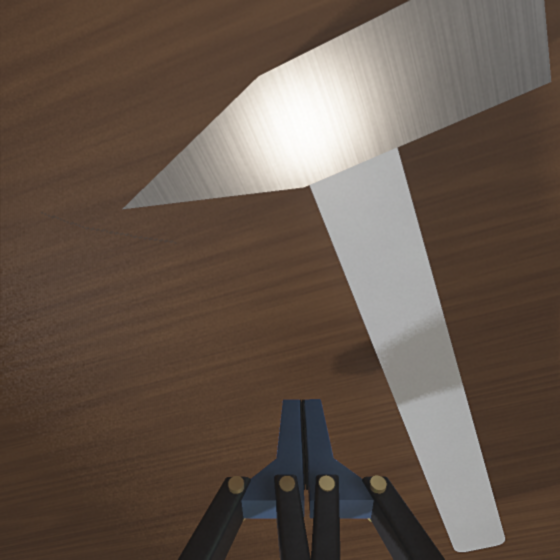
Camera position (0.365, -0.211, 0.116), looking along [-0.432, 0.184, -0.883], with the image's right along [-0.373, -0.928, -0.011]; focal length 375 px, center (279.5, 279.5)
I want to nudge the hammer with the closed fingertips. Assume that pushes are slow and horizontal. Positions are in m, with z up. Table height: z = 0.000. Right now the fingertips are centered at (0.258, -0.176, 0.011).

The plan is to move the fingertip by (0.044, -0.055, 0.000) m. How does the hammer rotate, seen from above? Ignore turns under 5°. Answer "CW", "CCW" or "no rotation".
CCW

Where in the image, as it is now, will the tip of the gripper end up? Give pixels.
(419, 264)
